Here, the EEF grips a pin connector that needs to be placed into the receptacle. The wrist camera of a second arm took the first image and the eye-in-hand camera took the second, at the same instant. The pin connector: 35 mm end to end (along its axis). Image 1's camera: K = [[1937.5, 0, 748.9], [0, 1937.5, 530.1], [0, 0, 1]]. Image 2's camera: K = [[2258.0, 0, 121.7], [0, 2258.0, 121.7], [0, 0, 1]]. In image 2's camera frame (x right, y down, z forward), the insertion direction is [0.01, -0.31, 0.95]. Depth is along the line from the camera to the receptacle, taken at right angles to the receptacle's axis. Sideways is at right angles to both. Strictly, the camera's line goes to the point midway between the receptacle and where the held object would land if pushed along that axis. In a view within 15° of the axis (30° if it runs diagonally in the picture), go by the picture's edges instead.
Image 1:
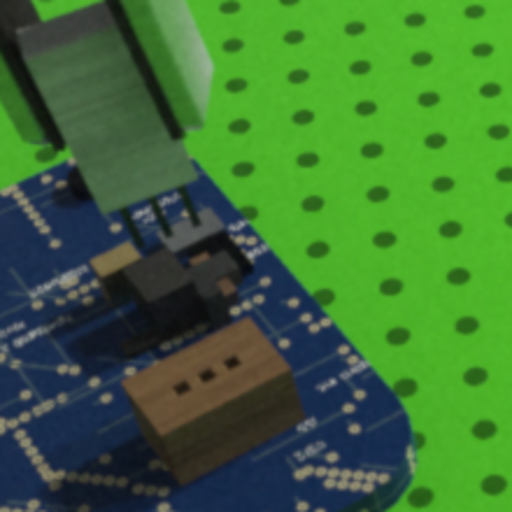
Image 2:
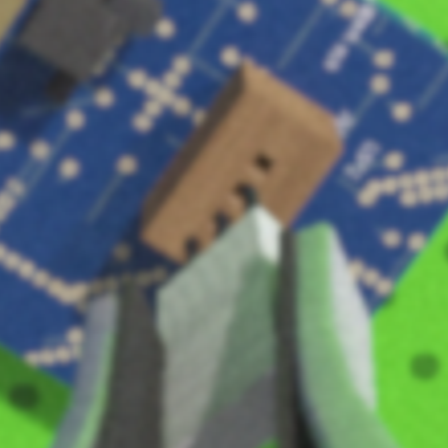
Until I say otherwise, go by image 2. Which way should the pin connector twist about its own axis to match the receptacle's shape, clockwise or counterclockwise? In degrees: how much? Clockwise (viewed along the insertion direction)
11° counterclockwise
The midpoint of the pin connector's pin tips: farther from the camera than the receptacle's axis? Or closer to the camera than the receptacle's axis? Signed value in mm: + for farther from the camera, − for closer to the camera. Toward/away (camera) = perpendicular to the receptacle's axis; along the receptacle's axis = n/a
-5
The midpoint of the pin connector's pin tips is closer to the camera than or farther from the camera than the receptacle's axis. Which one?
closer
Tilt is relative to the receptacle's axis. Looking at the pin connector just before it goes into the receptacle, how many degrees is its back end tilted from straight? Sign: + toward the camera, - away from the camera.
-7°
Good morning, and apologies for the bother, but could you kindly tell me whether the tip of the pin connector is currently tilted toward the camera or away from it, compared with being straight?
Toward
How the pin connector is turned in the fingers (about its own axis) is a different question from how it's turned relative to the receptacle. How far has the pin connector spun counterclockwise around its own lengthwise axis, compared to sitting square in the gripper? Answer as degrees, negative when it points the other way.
23
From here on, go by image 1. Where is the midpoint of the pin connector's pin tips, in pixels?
x=168, y=234
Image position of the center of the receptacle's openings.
x=205, y=374
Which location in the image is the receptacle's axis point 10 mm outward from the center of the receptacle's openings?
x=186, y=320
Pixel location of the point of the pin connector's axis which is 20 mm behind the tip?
x=116, y=120
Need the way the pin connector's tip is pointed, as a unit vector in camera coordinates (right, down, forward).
[0.03, 0.49, 0.87]
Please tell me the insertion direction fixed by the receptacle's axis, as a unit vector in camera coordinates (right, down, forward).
[0.01, 0.59, 0.81]
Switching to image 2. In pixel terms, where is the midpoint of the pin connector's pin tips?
x=220, y=215
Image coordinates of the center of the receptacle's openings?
x=241, y=194
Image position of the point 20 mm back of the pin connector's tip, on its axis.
x=232, y=330
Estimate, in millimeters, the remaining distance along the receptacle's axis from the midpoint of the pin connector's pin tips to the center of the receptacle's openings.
19 mm
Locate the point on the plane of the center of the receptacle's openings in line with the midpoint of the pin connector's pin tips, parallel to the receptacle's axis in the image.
x=214, y=145
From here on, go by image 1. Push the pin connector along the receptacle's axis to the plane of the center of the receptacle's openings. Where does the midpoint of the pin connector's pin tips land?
x=206, y=342
